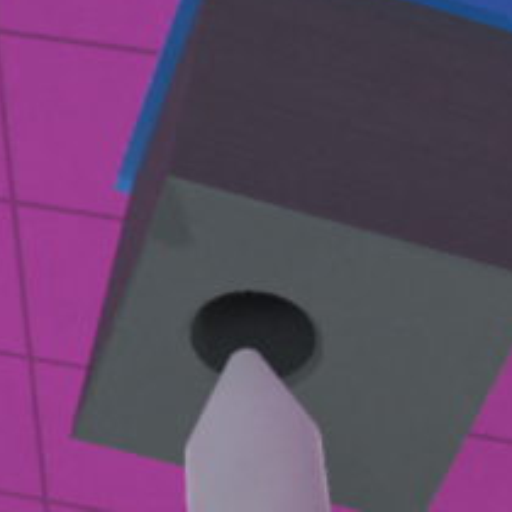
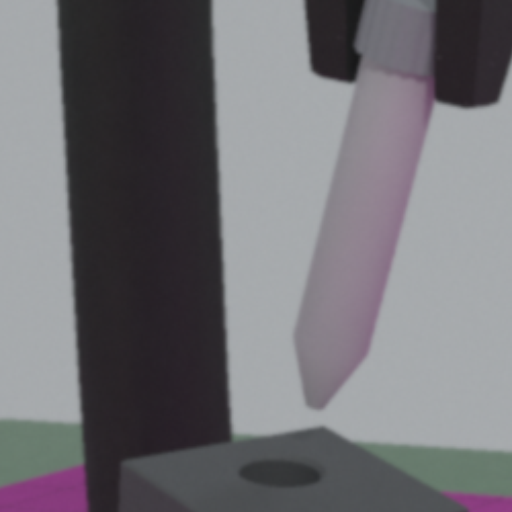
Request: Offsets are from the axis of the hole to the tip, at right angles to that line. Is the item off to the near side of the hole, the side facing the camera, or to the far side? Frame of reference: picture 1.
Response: near

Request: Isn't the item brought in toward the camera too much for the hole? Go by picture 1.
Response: Yes

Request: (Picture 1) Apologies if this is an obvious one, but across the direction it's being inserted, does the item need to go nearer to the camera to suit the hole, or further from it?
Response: further

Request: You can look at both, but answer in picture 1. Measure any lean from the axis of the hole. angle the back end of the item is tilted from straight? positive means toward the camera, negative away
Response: +3.2°

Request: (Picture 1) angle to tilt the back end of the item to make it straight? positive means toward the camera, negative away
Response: -3.2°

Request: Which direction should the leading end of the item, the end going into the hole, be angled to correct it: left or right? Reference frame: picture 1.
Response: right

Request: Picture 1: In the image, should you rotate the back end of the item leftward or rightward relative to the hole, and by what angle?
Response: Leftward, 10.0°

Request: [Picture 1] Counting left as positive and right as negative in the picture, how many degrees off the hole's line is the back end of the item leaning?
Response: -10.0°
